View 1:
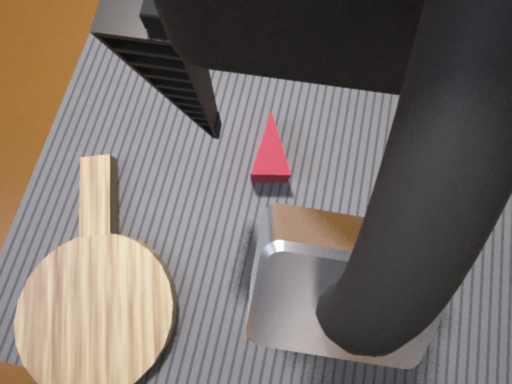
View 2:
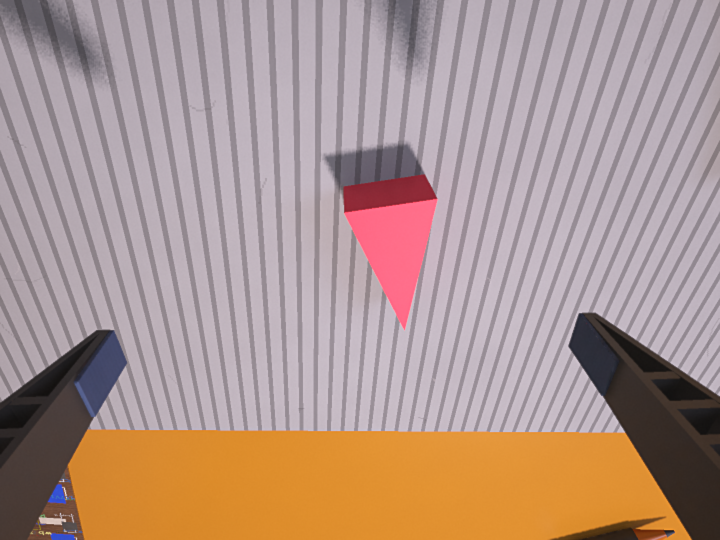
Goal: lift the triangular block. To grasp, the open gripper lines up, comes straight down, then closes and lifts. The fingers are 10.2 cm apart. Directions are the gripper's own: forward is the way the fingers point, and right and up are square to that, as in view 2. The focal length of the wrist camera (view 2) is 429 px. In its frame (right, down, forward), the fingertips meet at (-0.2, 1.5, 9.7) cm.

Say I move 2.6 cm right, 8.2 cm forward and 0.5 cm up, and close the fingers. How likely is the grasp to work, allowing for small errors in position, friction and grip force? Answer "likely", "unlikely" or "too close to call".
too close to call

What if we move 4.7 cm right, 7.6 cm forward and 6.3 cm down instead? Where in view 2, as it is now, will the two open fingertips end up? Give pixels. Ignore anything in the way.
(341, 335) and (563, 327)
